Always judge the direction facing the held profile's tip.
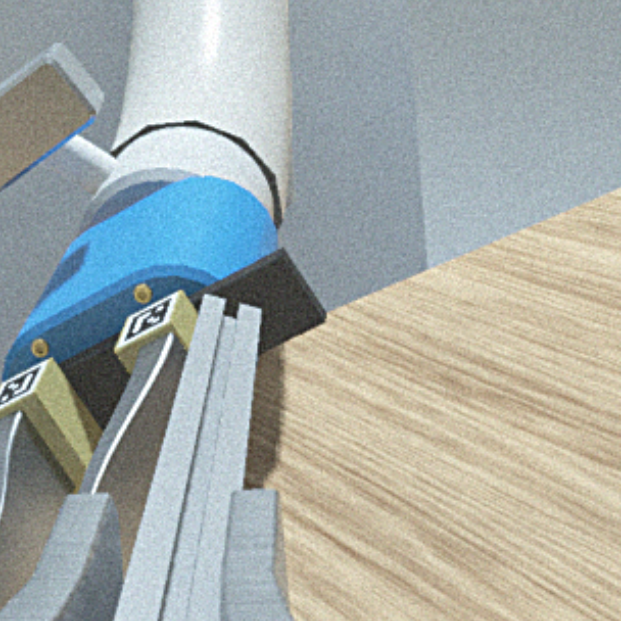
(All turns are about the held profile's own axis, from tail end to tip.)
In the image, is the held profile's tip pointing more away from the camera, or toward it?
Away

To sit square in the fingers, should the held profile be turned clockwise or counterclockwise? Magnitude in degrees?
18° clockwise
